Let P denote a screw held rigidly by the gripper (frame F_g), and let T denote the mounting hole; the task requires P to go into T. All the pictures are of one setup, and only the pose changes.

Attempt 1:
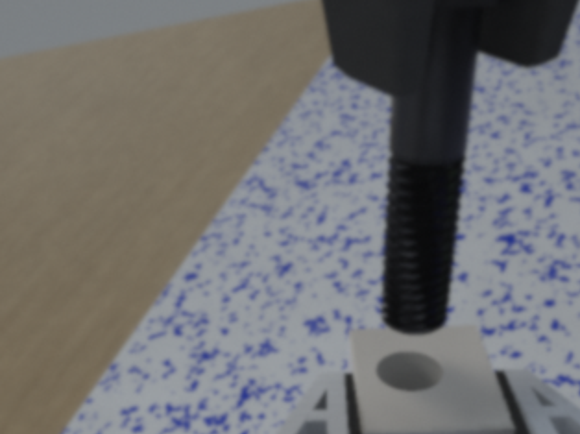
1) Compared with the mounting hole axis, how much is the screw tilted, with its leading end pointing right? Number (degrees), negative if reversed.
0.0
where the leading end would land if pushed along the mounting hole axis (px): x=409, y=370

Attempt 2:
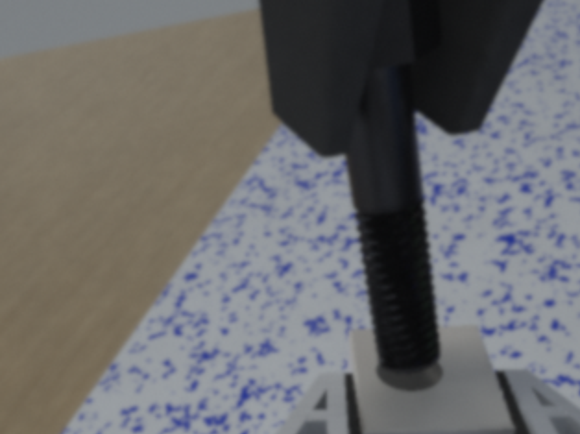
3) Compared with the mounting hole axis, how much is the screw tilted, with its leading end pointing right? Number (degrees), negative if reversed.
10.8
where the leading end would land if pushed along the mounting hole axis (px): x=408, y=370

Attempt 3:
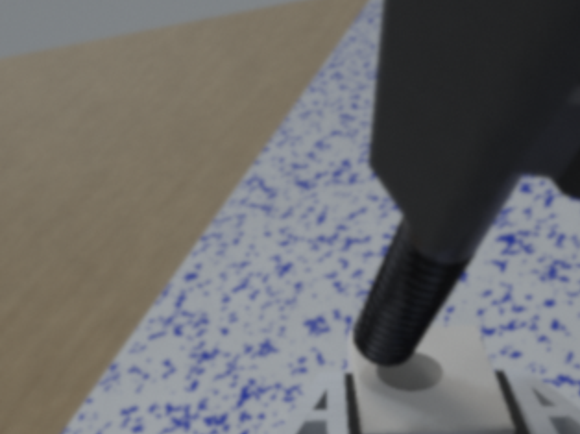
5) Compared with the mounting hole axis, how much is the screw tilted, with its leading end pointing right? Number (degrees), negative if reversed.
-15.0
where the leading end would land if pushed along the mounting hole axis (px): x=381, y=378

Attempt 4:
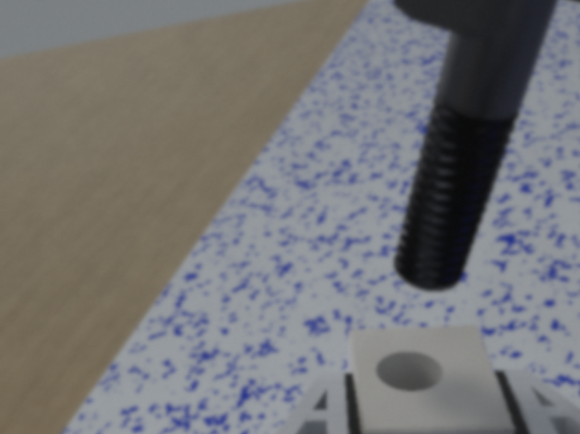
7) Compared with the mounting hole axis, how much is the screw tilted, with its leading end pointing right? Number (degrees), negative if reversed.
-9.2
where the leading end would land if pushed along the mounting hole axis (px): x=417, y=377

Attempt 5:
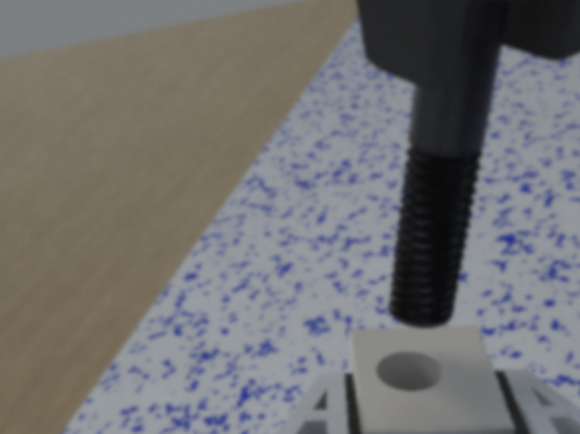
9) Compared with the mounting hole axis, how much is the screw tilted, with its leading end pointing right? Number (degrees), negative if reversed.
-3.1
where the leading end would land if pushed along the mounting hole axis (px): x=415, y=364

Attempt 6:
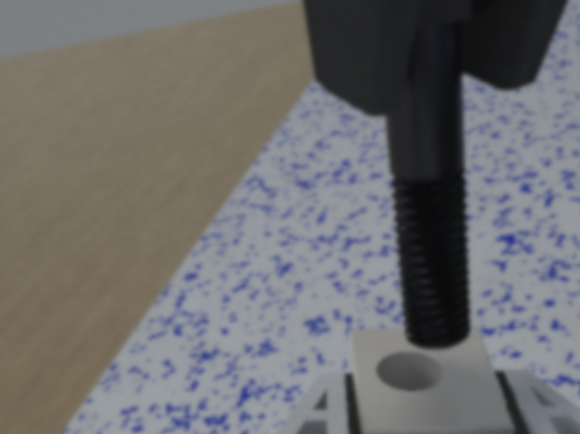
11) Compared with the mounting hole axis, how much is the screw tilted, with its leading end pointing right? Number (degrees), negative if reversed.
8.4
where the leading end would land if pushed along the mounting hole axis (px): x=433, y=373

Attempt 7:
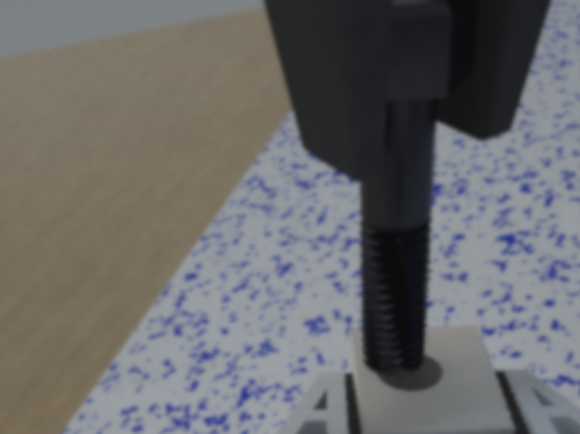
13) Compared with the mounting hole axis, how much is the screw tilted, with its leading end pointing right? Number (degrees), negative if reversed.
2.1
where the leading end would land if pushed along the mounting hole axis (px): x=393, y=361

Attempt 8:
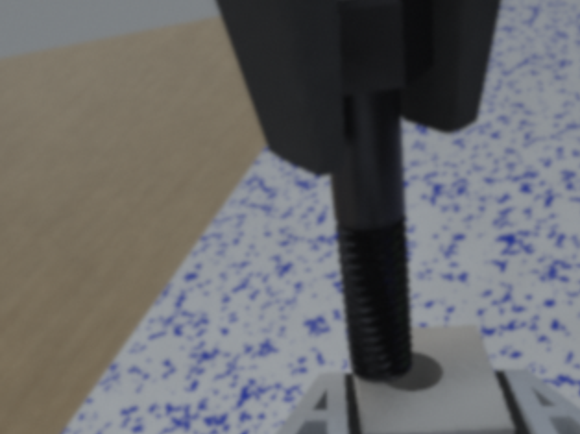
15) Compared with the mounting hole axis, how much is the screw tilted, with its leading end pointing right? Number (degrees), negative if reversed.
6.2
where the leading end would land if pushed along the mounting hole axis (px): x=381, y=369
